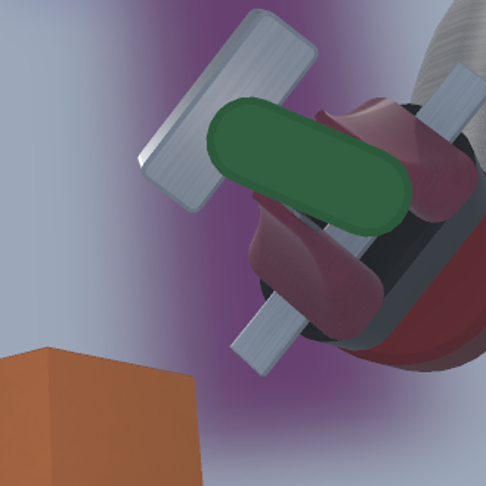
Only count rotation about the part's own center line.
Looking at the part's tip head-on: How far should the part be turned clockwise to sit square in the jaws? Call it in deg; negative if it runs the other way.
16
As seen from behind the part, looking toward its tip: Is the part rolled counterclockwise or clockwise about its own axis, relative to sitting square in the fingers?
Clockwise
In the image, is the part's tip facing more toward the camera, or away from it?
Toward
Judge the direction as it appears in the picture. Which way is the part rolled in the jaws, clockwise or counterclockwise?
Counterclockwise
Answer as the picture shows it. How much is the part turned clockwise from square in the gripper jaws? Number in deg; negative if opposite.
-16
